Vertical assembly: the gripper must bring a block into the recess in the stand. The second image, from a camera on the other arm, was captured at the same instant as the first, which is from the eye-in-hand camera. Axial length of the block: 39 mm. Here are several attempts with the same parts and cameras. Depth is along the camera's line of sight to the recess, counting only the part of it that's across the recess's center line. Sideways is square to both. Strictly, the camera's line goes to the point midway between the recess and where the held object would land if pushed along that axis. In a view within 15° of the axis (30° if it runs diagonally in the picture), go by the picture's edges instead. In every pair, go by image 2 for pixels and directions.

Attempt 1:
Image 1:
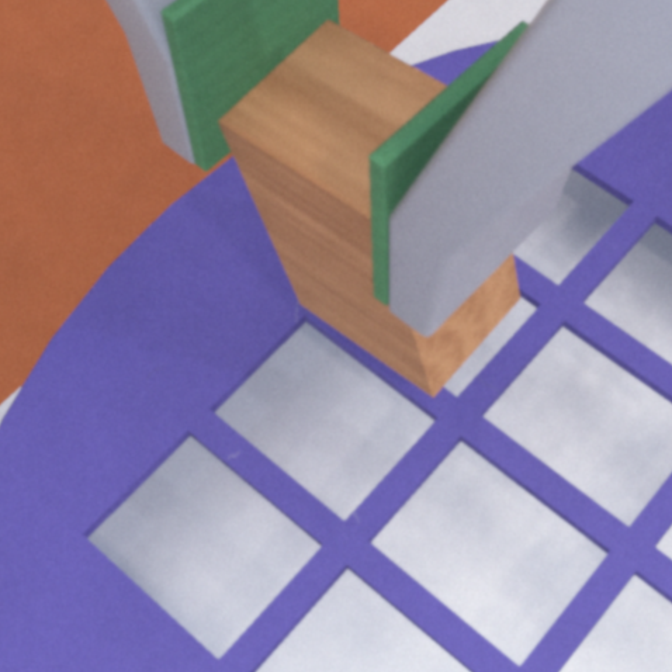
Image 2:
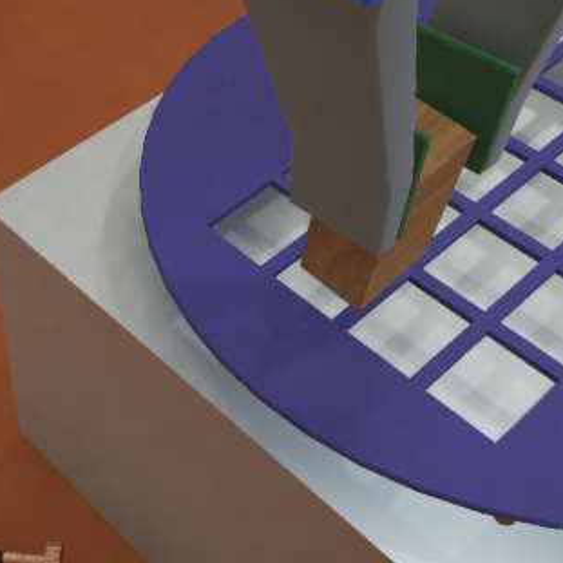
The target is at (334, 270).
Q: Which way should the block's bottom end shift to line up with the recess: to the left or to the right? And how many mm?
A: Left, 5.3 mm
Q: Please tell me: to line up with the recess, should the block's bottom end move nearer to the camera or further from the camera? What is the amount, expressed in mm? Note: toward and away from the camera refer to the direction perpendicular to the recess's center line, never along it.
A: Further, 1.6 mm
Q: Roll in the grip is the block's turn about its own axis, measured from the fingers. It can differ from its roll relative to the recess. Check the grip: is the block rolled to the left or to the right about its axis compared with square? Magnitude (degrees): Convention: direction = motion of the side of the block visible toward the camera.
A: 0 degrees

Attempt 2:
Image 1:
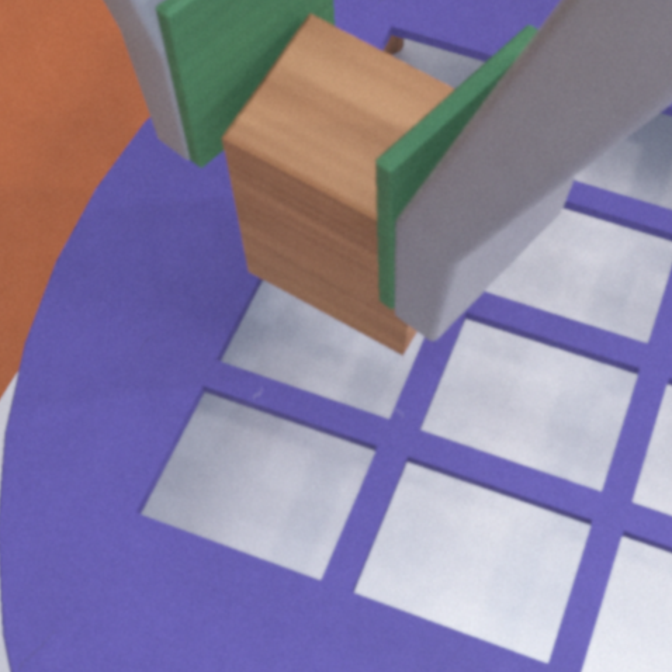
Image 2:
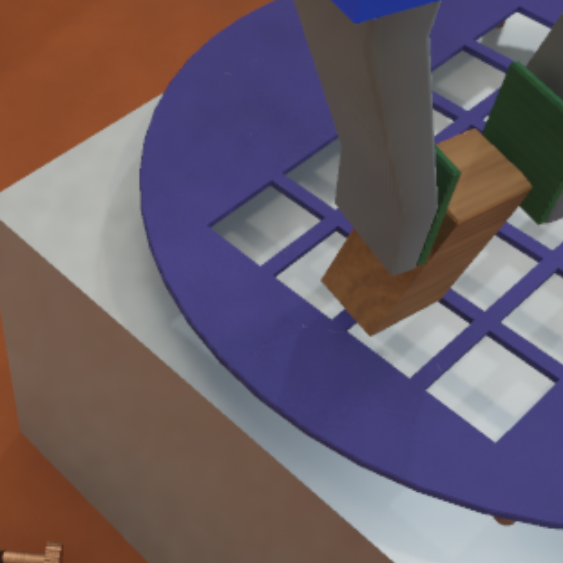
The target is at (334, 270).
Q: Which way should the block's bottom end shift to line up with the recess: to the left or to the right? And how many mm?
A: Left, 11.2 mm
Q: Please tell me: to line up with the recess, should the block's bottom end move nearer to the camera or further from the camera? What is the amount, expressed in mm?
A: Further, 4.9 mm
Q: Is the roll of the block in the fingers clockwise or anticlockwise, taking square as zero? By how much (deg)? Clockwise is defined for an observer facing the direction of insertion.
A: Anticlockwise, 11 degrees
